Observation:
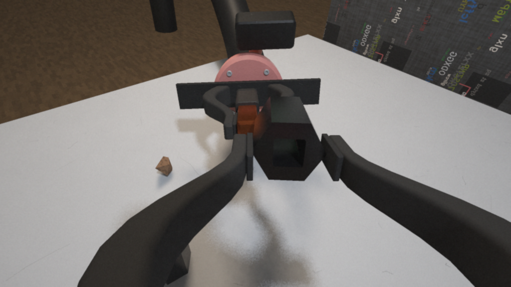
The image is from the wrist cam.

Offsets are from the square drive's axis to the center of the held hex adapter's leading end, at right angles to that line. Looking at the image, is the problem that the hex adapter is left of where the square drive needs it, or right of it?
It's right of it.
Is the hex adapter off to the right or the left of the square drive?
It's off to the right.
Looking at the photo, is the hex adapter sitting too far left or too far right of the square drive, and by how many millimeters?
Too far right, 20.8 mm
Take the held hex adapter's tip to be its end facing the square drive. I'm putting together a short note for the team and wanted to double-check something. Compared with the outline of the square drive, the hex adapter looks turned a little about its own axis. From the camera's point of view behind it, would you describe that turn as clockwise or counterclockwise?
Clockwise
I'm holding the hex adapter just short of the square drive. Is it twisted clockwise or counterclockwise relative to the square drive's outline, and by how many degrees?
Clockwise, 3 degrees.
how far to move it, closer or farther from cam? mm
farther, 4.9 mm
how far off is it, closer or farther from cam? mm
closer, 4.9 mm
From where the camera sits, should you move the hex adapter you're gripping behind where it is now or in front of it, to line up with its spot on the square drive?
Behind
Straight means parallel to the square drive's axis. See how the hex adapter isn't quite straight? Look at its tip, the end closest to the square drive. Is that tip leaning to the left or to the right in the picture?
Right
